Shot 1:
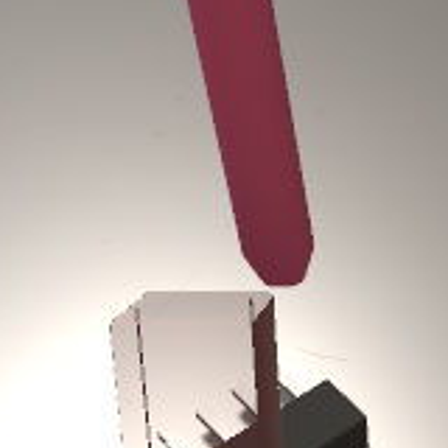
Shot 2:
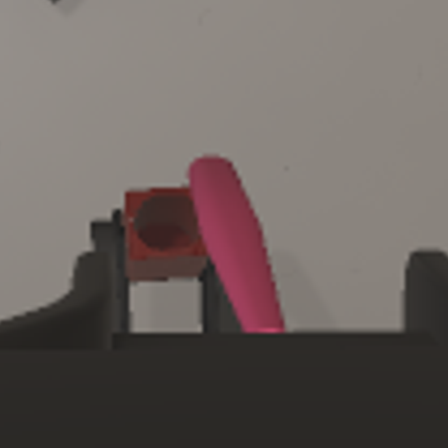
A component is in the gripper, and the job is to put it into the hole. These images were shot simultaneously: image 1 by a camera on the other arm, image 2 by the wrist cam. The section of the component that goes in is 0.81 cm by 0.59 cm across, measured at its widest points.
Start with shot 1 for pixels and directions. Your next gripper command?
Swing the component's back end 7.1° to the right and 17.8° away from the viewer, pivoting on its leading end. Roll it 3.6° anticlockwise, as seen from its back end. Shift the component 9.7 mm to the left and 6.2 mm toward the viewer. Then push it straight in.
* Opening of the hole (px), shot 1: (194, 305)
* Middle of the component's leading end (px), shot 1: (284, 278)
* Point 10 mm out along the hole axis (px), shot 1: (187, 213)
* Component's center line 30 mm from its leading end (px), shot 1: (234, 25)
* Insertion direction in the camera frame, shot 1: [0.00, 0.97, 0.26]
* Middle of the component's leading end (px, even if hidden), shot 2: (210, 170)
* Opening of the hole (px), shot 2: (168, 222)
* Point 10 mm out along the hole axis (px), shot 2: (171, 213)
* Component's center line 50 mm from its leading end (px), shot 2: (228, 223)
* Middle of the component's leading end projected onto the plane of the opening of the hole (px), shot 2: (209, 171)
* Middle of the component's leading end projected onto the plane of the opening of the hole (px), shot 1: (284, 284)
